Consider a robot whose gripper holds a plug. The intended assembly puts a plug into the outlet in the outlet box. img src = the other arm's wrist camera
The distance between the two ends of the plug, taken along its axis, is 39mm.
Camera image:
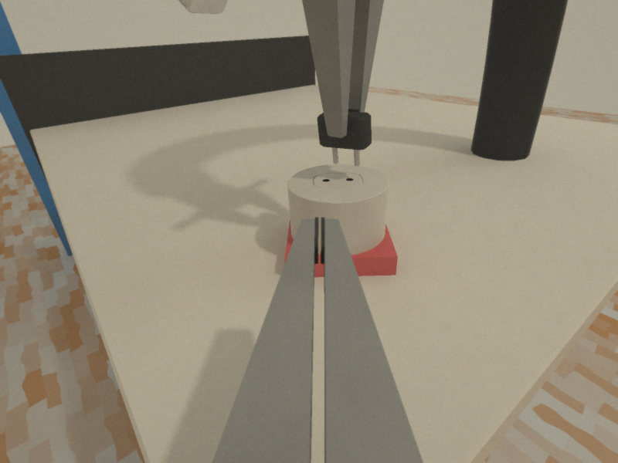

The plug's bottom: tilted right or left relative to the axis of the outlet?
right
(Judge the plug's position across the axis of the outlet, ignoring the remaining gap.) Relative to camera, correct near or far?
Near
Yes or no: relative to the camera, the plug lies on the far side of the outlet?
Yes
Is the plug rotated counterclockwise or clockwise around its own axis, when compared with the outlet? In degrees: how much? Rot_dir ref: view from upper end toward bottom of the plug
clockwise, 32 deg
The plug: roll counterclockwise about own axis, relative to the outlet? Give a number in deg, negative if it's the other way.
-32
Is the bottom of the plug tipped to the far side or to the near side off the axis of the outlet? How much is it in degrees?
far side, 2 deg
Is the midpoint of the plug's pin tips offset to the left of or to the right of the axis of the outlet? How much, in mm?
right, 7 mm
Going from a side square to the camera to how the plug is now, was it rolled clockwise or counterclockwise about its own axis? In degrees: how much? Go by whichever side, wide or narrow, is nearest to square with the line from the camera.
clockwise, 28 deg
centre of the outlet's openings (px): [337, 180]
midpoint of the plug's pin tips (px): [346, 164]
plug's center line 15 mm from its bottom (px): [345, 146]
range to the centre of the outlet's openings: 28.6 cm
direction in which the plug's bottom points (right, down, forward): [0.12, 0.84, 0.53]
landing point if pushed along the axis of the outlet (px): [346, 177]
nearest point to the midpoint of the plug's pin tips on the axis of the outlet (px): [337, 166]
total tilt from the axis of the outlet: 5 deg
